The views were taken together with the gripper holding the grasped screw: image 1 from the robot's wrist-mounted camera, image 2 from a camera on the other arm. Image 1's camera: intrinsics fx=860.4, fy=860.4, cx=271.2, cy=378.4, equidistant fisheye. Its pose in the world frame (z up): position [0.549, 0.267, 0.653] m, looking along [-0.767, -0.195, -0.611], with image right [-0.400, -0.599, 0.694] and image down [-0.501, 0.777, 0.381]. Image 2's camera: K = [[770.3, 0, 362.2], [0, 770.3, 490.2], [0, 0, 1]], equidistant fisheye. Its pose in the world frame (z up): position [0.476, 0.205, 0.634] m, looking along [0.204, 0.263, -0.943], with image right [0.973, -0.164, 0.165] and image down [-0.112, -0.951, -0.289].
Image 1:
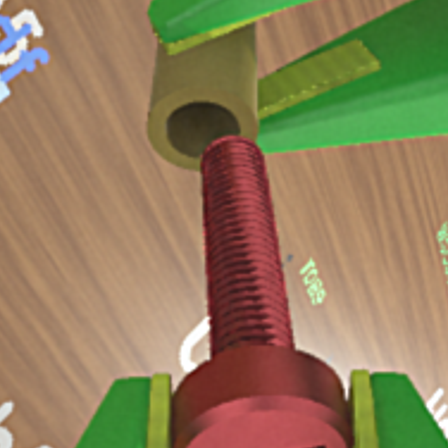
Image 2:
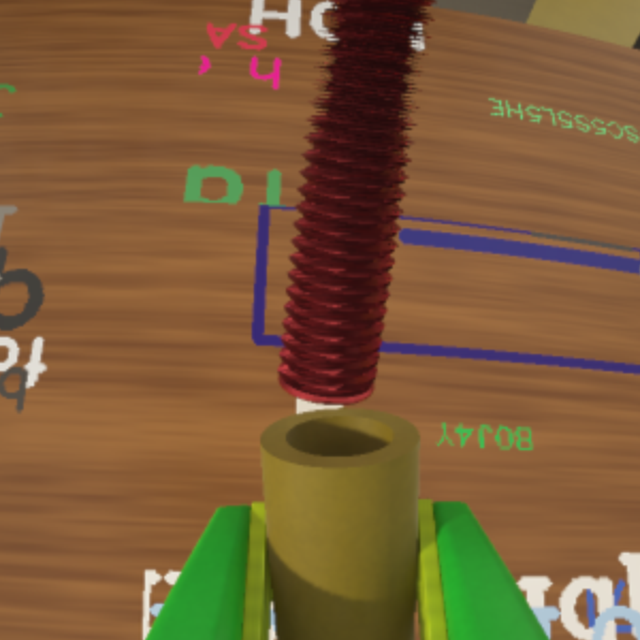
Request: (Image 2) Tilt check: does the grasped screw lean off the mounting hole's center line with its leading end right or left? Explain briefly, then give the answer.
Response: Leading end at (325, 385)
20 mm back along its center line: (360, 133)
If it were straight, that would be at (319, 130)
The difference has a component of 40.3 px right
At about 13.91 px/mm, that's 40.3 / 13.91 = 2.9 mm
Its tail end leans asin(2.9 / 20) = 8° that way, so its leading end points left
=> left

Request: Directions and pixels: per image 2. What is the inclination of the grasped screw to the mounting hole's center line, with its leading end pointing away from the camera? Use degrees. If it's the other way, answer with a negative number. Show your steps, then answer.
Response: If it were straight, the grasped screw would be seen about 72° from end-on
It's seen about 66° from end-on
Its tail end leans 72 - 66 = 6° towards the camera, so its leading end points away from the camera
=> 6

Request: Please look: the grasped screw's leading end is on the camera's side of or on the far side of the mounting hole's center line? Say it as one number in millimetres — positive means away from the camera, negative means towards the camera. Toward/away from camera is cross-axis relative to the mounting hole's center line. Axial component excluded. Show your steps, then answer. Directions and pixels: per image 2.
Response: Image 2: leading end at (325, 385), mounting hole at (339, 435)
Image 1: leading end at (232, 161), mounting hole at (202, 130)
Let g be the gap along the axis, d the offset away from image 2's camera, and s the offset to the right in image 2
s ≈ -1.1 mm
In image 2 it looks 4.0 mm out along the axis: 0.93 g + 0.37 d = 4.0
In image 1 it looks 3.8 mm across the axis (right is positive): -0.95 d - 0.31 s = 3.8
Solving: g = 5.7 mm, d = -3.6 mm
=> -3.6
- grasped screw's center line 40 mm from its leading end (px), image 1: (259, 415)
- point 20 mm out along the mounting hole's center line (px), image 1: (196, 248)
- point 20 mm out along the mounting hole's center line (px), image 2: (334, 202)
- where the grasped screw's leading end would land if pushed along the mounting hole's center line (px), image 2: (327, 452)
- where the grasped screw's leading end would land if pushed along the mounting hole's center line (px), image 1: (233, 131)
